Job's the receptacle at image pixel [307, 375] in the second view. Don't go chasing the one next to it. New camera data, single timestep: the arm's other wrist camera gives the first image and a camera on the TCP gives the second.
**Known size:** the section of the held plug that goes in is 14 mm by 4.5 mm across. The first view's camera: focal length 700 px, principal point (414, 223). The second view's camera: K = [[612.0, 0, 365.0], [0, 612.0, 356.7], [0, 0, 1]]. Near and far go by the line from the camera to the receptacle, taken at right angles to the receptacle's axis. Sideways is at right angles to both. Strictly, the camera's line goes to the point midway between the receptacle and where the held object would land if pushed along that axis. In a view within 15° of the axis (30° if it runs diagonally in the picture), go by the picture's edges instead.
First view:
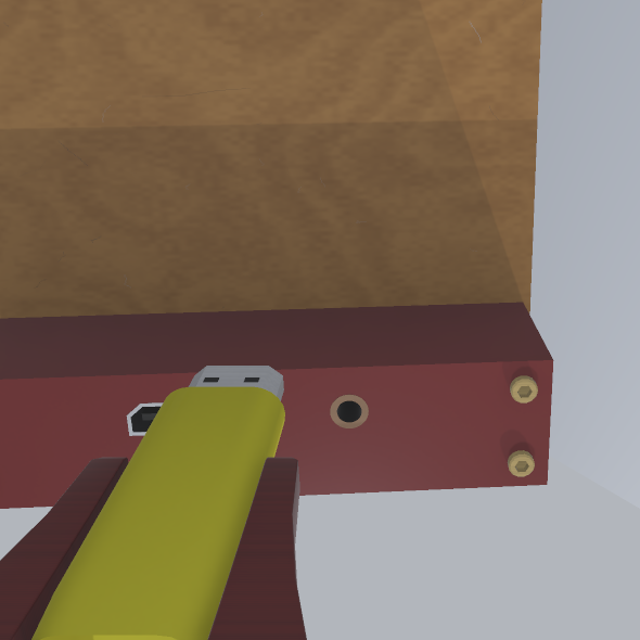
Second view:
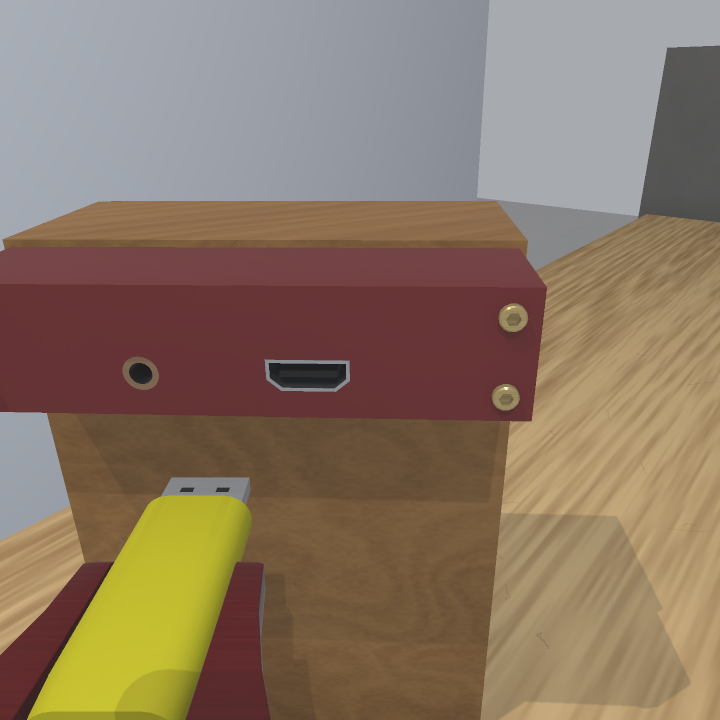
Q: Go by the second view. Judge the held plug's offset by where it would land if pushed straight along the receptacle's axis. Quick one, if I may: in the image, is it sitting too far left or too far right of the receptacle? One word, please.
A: left
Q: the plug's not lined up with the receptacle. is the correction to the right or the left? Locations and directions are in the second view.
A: to the right
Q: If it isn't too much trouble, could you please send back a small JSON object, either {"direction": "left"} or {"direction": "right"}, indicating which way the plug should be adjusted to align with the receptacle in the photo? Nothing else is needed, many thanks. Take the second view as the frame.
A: {"direction": "right"}
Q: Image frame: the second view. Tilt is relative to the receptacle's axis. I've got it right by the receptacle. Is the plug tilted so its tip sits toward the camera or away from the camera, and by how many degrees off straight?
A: Tip away from the camera, 5°
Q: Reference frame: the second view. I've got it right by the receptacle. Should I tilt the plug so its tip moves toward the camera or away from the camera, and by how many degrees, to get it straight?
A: Tip toward the camera, 5°
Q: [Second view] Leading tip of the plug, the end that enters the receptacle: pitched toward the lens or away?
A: Away
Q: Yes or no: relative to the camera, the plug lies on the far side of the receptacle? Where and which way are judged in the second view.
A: Yes
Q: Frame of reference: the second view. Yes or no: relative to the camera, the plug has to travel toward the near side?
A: Yes
